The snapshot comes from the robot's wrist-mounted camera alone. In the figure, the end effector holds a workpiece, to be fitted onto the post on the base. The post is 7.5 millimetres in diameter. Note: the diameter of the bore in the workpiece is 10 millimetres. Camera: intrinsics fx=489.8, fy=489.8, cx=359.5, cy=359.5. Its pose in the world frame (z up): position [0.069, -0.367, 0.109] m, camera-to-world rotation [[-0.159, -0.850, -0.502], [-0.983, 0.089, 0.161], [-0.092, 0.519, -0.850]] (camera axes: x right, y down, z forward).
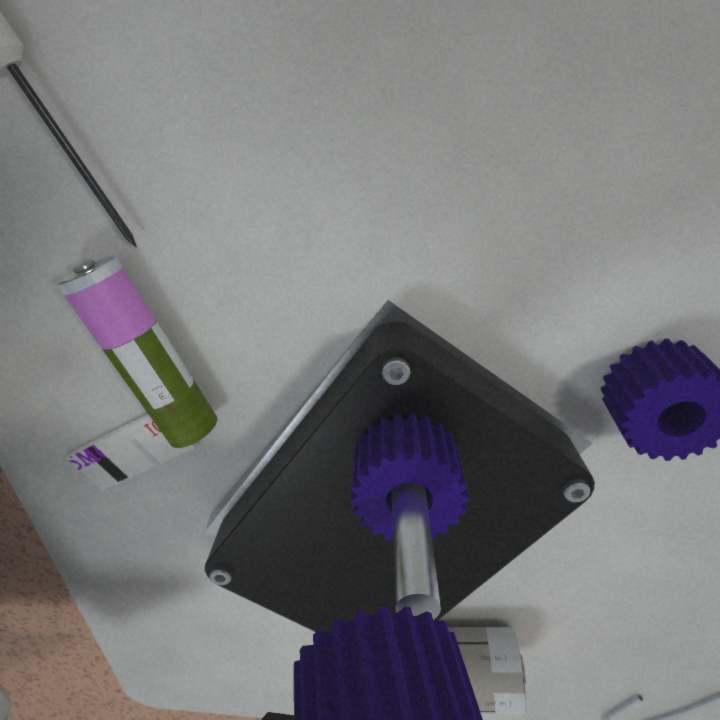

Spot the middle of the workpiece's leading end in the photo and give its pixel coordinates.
(376, 662)

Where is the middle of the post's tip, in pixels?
(418, 609)

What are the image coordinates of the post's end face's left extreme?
(395, 609)

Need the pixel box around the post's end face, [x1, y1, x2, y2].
[395, 593, 440, 623]

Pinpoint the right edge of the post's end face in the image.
(440, 608)

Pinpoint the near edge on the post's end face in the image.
(417, 593)

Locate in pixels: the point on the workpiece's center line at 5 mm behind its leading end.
(382, 697)

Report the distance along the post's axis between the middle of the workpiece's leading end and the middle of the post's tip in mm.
9 mm

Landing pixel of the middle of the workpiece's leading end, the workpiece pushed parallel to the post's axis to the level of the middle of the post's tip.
(376, 608)

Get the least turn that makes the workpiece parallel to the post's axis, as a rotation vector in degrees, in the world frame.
[-10, 1, 1]

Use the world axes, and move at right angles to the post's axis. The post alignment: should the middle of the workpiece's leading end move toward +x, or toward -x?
-x

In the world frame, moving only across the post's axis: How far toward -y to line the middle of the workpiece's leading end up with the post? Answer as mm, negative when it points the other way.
+7

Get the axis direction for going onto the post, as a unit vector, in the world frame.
[-0.07, 0.07, -0.99]
